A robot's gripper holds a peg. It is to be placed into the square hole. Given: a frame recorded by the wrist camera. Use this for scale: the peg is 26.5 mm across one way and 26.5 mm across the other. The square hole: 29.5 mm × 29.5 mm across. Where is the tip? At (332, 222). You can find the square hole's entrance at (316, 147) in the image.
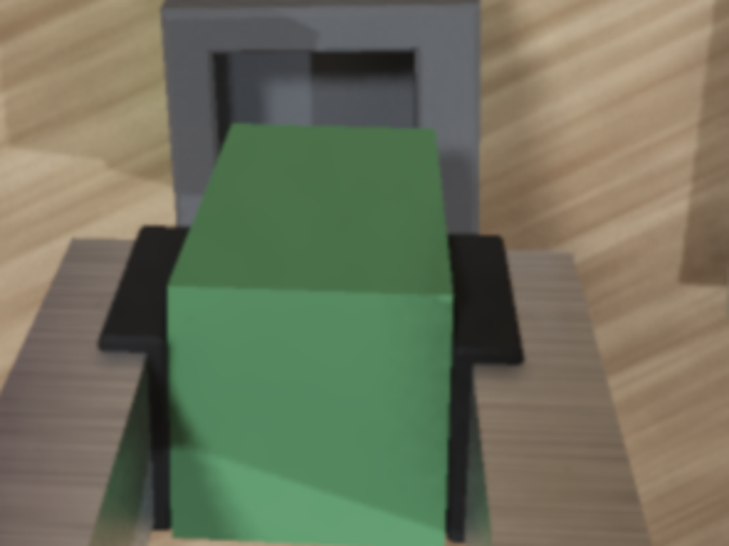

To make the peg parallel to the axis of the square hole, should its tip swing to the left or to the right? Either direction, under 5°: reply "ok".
ok
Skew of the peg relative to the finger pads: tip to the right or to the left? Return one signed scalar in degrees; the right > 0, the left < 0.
0
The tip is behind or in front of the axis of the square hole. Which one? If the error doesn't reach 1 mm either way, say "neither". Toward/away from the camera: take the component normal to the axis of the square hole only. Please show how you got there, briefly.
Tip at (332, 222), square hole at (316, 147)
Gap along the axis ≈ 22.0 mm
Pushed straight in, it lands at (337, 152)
Its miss has a component of 3.6 px away from the viewer
Scale that way ≈ 6.17 px/mm
Offset = 3.6 / 6.17 = 0.6 mm
Answer: neither
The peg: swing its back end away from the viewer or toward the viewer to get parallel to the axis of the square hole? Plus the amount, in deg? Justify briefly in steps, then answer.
If it were straight, the peg would be seen about 28° from end-on
It's seen about 22° from end-on
Its back end leans 28 - 22 = 6° toward the viewer, so its tip points away from the viewer
Answer: Away, 6°
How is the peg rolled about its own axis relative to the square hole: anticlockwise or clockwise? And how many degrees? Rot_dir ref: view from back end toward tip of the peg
Clockwise, 2°
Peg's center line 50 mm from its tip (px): (308, 414)
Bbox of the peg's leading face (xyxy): [232, 123, 435, 318]
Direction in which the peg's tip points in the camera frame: [0.06, -0.22, 0.97]
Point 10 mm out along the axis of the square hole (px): (313, 176)
